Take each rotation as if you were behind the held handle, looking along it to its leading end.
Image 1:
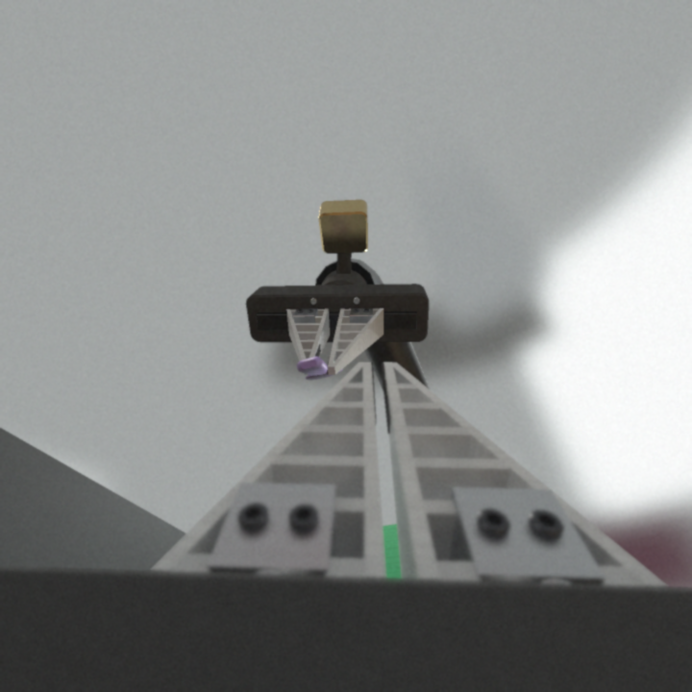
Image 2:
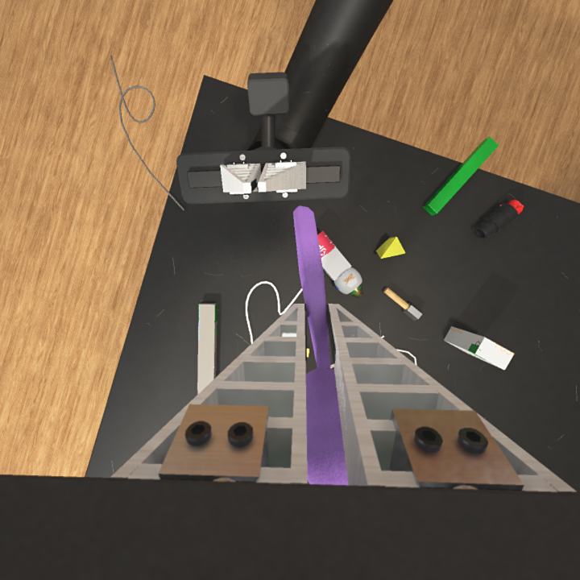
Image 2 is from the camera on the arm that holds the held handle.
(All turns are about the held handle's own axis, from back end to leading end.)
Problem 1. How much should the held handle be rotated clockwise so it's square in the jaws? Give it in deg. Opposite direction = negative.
-16

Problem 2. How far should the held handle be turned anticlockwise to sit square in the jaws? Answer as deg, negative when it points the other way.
16
